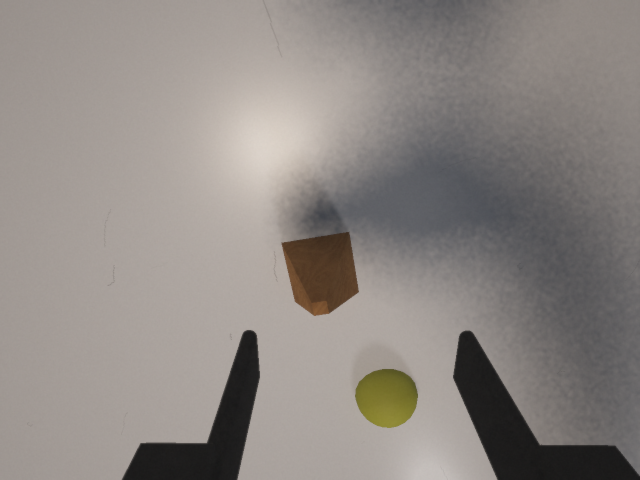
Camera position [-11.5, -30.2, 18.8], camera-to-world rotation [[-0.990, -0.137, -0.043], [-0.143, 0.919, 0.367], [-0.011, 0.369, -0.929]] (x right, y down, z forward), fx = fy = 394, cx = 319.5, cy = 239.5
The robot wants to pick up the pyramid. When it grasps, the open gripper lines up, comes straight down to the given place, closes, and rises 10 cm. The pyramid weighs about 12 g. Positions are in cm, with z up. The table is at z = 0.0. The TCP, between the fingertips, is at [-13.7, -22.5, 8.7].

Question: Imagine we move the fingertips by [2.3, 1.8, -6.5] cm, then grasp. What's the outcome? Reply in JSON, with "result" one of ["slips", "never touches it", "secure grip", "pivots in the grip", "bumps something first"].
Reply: {"result": "secure grip"}

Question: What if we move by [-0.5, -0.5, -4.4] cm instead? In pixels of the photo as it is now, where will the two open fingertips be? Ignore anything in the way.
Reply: [288, 279] and [437, 279]

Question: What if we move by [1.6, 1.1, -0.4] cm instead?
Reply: [208, 369] and [395, 370]
